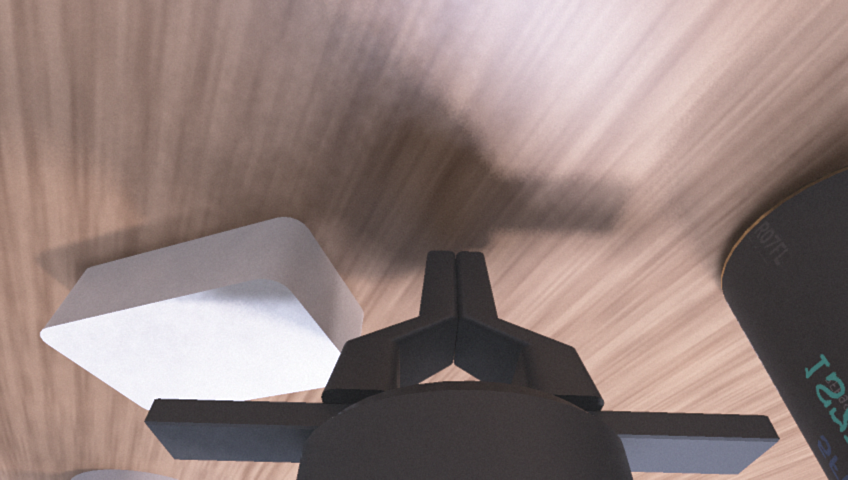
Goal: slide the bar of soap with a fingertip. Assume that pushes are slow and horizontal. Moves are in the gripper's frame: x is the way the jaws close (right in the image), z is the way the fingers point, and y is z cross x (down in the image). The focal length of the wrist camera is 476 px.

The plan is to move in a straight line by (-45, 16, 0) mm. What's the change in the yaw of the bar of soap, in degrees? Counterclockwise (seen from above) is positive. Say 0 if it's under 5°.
0
